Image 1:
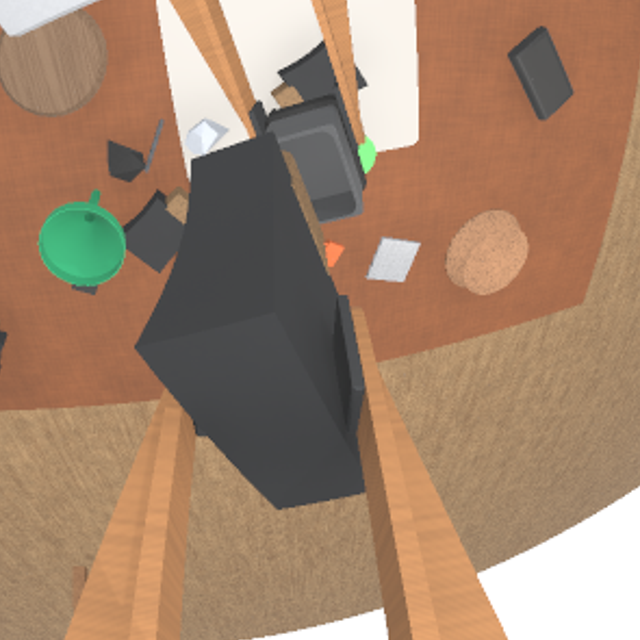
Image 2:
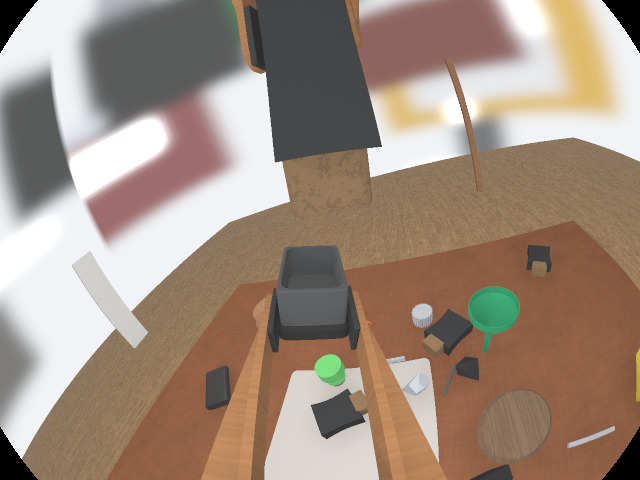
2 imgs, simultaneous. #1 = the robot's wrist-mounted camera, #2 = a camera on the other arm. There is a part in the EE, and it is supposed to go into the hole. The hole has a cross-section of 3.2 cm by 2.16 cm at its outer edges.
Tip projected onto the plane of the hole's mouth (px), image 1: (284, 155)
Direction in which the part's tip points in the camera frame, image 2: [0.16, 0.90, 0.41]
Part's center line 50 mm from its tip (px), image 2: (302, 38)
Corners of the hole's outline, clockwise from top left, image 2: (287, 247), (334, 246), (344, 287), (279, 289)
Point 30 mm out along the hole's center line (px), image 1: (306, 236)
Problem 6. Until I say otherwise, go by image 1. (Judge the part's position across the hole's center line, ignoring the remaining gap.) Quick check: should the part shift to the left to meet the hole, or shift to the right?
It should shift to the right.
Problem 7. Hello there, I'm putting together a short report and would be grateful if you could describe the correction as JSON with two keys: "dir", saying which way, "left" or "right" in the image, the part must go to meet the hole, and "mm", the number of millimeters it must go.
{"dir": "right", "mm": 11}
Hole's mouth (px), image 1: (313, 180)
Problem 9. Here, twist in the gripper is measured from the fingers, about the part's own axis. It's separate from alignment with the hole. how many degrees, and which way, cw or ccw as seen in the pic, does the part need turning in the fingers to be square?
20° cw
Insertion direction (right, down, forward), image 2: [0.01, 0.91, 0.41]
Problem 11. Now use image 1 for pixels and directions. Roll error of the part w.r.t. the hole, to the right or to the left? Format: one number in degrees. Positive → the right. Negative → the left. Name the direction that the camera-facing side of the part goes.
0
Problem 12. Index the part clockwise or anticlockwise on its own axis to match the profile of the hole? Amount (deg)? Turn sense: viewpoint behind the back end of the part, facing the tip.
0°
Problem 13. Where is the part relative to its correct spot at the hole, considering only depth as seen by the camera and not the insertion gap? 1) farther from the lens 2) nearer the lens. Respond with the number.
2
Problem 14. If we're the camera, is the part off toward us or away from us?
toward us
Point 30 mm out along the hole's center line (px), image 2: (309, 188)
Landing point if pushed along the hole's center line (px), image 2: (328, 279)
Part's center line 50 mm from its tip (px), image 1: (273, 343)
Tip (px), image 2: (329, 199)
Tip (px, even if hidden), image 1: (272, 205)
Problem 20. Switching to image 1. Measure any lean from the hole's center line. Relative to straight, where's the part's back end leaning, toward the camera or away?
It's leaning toward the camera.
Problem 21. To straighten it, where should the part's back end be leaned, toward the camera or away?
It should be leaned away from the camera.
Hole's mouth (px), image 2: (311, 264)
